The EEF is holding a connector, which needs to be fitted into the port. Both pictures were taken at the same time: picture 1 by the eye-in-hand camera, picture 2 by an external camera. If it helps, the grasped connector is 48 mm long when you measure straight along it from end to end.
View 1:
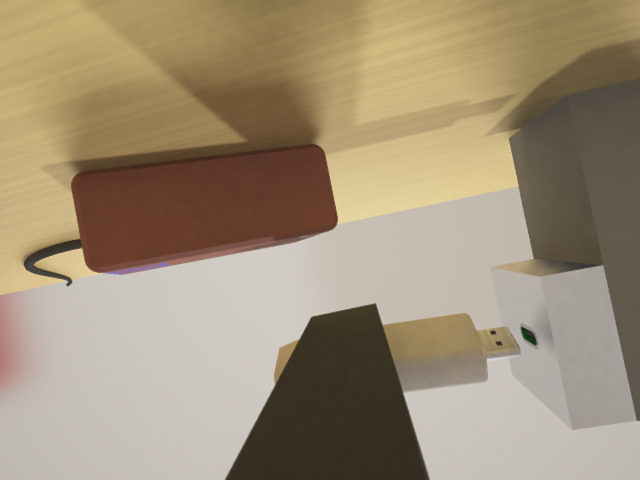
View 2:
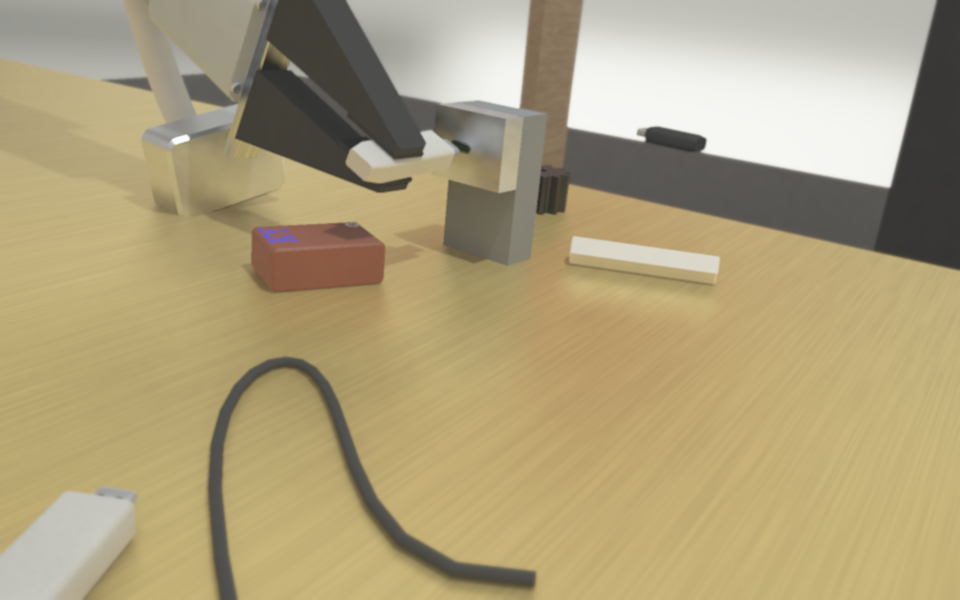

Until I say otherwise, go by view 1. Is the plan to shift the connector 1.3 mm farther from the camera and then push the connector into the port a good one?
Not yet. Roll the connector 23 deg counterclockwise, as seen from its tail end. Then make that move, and slide it straight in.
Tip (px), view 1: (513, 340)
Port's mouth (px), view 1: (528, 335)
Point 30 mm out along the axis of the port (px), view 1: (381, 361)
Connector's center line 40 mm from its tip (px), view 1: (316, 367)
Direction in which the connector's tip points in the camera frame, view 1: [0.98, -0.17, -0.12]
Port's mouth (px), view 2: (460, 147)
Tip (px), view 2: (451, 146)
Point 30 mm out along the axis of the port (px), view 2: (404, 155)
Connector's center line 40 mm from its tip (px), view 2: (375, 161)
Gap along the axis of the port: 3.5 mm
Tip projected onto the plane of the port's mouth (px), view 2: (457, 146)
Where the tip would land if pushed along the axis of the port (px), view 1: (531, 337)
